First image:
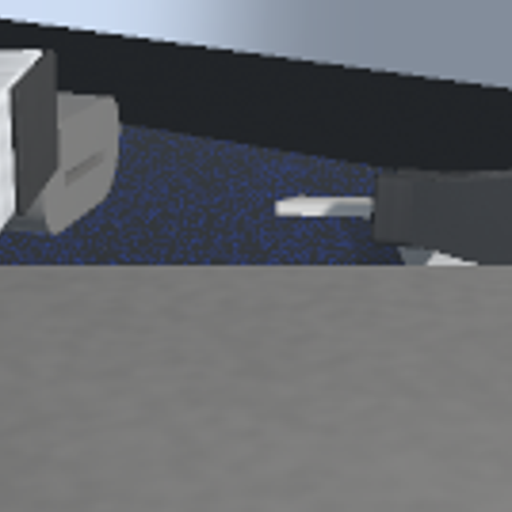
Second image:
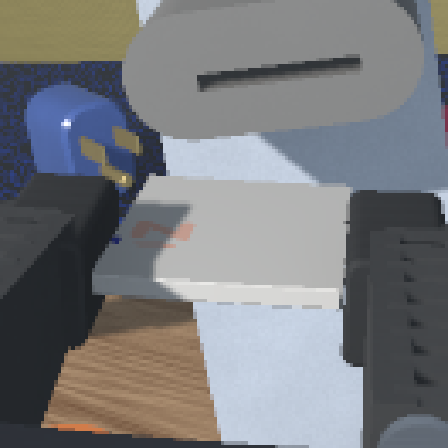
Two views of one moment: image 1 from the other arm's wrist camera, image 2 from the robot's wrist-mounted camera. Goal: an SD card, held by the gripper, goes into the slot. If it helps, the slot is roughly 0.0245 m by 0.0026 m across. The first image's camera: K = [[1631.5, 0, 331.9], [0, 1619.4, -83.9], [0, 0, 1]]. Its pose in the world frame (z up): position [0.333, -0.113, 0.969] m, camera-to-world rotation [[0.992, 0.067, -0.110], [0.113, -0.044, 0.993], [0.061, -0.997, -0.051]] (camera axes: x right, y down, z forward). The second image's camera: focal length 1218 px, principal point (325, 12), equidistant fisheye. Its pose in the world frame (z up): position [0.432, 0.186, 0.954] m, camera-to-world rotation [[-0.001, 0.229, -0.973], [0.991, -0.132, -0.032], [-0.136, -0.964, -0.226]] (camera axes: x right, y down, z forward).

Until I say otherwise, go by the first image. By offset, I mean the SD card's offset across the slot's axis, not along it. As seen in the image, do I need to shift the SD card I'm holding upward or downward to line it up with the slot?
upward
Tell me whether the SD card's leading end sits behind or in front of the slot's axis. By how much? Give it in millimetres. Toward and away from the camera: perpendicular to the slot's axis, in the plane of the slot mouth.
In front, 0.5 mm
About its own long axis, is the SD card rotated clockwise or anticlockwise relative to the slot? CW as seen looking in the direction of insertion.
Clockwise
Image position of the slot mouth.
(85, 166)
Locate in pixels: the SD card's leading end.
(288, 204)
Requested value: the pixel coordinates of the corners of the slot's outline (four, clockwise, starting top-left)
(65, 173), (105, 147), (104, 161), (64, 187)
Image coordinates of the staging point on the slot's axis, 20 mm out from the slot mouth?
(193, 176)
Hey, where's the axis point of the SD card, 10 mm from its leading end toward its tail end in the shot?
(344, 206)
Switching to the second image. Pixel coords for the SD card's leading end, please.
(249, 188)
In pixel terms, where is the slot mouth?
(278, 73)
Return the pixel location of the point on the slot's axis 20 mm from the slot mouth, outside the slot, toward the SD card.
(267, 116)
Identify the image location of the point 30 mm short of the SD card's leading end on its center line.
(217, 285)
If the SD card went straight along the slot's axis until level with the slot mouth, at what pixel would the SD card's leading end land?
(273, 94)
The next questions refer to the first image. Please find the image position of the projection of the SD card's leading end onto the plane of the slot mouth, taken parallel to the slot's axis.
(82, 185)
